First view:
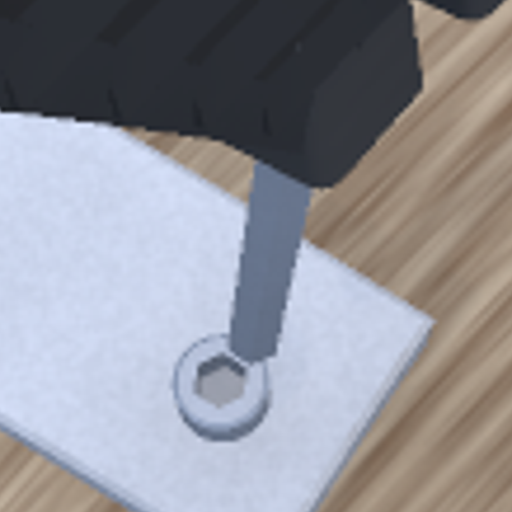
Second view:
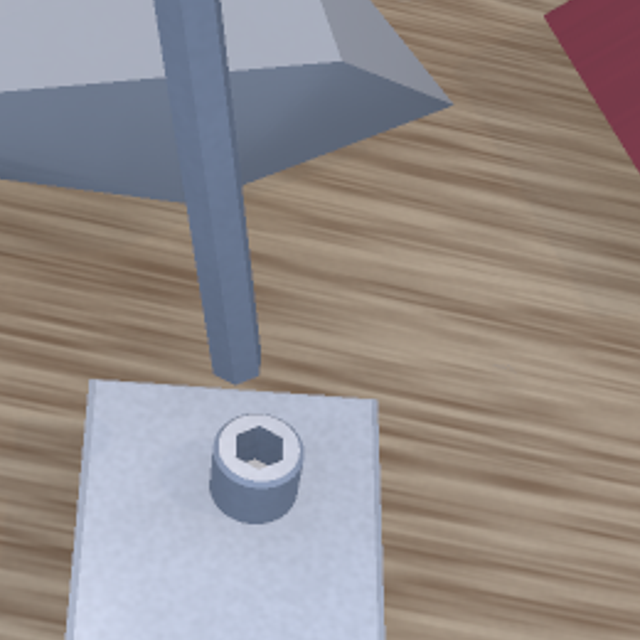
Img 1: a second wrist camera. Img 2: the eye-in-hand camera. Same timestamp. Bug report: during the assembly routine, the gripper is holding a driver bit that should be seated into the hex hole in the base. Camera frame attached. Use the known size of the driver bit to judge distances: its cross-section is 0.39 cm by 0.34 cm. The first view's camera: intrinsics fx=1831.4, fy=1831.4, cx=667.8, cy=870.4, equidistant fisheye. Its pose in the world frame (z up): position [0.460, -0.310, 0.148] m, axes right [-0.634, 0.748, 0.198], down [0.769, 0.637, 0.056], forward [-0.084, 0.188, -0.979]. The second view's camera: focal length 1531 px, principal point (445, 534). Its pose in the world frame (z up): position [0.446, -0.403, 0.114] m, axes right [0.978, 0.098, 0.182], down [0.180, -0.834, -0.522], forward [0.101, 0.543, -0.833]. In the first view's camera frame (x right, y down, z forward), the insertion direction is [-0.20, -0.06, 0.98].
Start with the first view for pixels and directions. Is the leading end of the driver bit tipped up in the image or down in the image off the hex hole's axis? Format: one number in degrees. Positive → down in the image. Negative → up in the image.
7.4
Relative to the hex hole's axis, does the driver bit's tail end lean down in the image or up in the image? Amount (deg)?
Up, 7.4 degrees
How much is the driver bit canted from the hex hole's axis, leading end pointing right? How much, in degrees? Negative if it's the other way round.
-4.7
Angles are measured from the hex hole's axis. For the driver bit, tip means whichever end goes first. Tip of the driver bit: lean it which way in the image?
Right
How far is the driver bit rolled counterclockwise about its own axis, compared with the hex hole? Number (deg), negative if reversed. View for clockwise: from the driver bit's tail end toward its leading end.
-4.0
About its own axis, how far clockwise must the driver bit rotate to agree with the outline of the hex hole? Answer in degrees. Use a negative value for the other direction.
-4.0
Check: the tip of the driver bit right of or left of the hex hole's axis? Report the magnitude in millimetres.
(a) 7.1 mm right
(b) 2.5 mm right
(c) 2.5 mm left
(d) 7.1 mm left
b
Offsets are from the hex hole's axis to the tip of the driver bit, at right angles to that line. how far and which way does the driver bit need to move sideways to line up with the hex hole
2.5 mm left
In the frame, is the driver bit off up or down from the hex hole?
up
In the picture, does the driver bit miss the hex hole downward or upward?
It misses upward in the picture.
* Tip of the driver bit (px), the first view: (252, 340)
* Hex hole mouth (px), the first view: (220, 380)
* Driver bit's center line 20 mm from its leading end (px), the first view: (274, 222)
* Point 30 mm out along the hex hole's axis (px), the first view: (199, 272)
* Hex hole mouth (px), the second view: (259, 447)
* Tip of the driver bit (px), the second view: (237, 366)
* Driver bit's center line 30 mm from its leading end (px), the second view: (193, 46)
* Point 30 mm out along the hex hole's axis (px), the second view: (298, 174)
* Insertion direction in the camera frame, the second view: [-0.18, 0.52, 0.83]
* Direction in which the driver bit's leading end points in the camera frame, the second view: [-0.03, 0.52, 0.85]
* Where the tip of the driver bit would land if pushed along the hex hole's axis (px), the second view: (230, 429)
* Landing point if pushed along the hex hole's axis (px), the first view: (255, 365)
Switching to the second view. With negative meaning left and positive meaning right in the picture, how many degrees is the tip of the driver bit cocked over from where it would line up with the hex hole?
8.7°
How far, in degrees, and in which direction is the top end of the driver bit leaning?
8.7° to the left
